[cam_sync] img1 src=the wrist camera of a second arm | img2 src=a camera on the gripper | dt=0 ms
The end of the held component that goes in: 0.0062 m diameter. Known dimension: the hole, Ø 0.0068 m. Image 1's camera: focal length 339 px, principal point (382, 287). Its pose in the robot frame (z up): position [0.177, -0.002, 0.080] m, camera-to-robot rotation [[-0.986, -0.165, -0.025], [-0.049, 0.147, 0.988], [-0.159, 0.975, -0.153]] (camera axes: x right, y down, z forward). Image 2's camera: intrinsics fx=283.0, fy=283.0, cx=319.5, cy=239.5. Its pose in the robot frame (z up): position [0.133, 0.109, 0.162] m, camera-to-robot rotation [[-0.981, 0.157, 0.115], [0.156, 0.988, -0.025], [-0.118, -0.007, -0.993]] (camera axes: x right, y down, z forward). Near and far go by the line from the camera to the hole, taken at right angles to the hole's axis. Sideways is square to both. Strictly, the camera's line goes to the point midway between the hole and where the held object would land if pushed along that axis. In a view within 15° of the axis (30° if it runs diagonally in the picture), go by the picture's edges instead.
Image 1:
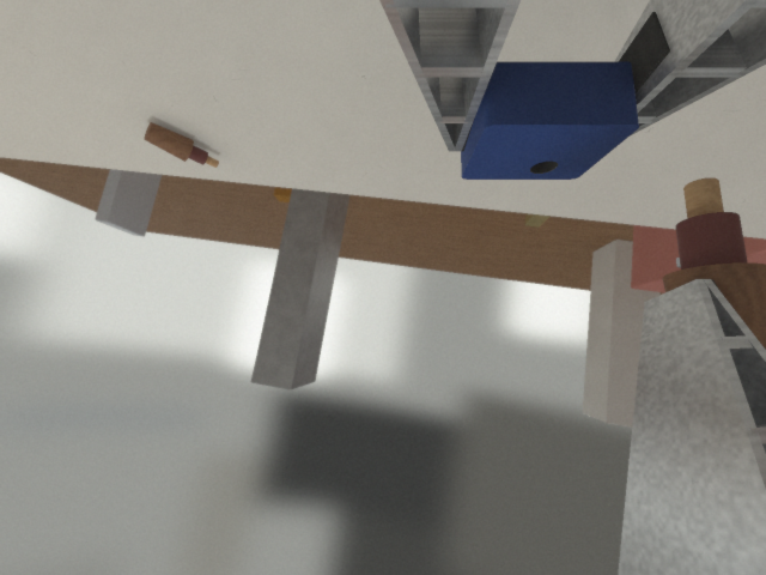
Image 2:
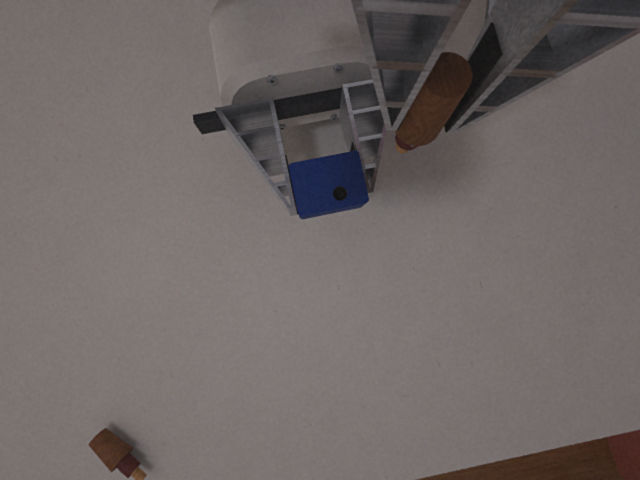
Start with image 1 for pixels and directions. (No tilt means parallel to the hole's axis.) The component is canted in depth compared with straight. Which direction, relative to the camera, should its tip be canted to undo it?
Toward the camera
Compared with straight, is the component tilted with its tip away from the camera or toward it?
It's tilted with its tip away from the camera.
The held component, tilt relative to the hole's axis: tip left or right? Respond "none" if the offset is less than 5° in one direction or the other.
none
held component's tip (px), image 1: (700, 184)
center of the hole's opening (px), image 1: (543, 167)
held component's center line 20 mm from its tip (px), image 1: (712, 265)
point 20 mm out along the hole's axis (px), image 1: (549, 236)
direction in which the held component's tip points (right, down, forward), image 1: [0.06, -0.98, 0.21]
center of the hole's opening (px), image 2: (340, 193)
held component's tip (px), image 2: (402, 147)
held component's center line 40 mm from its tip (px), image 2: (435, 95)
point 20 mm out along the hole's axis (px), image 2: (345, 183)
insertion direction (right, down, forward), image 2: [-0.04, 0.03, 1.00]
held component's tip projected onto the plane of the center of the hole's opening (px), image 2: (394, 155)
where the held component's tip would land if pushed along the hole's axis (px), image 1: (694, 140)
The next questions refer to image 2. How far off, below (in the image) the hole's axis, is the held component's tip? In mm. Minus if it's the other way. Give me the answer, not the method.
-19.0
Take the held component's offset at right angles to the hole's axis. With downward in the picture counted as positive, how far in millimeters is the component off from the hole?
-19.0 mm
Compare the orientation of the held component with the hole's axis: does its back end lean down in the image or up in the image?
up
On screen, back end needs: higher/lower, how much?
Lower, 3°
